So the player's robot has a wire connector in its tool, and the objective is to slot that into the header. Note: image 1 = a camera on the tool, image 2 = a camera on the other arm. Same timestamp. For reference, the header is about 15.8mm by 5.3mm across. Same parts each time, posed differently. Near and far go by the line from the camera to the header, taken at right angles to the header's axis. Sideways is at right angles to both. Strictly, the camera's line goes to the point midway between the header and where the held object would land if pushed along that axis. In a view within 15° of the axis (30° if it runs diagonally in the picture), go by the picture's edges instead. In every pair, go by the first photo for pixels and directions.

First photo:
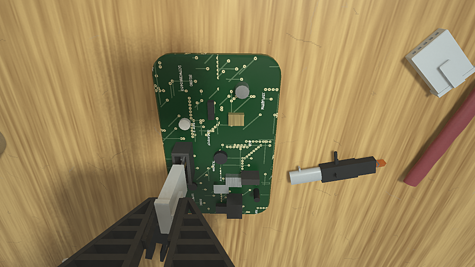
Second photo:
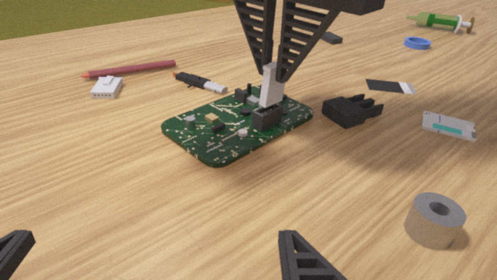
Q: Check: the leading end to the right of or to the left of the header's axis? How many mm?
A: Right, 0.5 mm
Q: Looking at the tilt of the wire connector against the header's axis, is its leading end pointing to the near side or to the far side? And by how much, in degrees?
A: Near side, 2 degrees
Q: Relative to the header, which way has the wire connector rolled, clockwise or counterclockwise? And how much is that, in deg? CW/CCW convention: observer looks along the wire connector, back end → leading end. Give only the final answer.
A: 0 degrees
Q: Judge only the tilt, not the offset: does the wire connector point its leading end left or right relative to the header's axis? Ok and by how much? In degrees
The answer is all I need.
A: Right, 2 degrees
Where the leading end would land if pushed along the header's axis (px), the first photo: (182, 172)

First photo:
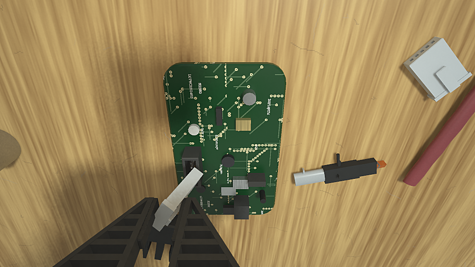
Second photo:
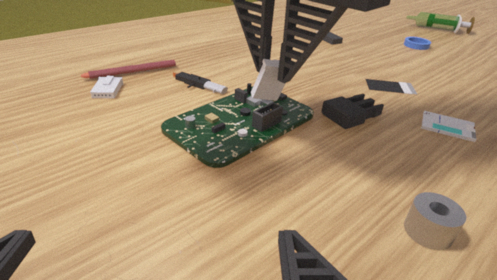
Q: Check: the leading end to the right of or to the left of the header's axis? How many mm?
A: Right, 1.2 mm
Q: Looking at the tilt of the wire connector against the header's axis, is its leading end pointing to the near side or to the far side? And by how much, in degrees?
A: Near side, 6 degrees
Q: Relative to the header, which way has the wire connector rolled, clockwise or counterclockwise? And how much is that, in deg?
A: Clockwise, 31 degrees
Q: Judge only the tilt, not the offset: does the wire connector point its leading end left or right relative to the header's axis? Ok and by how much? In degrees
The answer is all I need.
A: Right, 20 degrees
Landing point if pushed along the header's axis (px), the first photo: (195, 169)
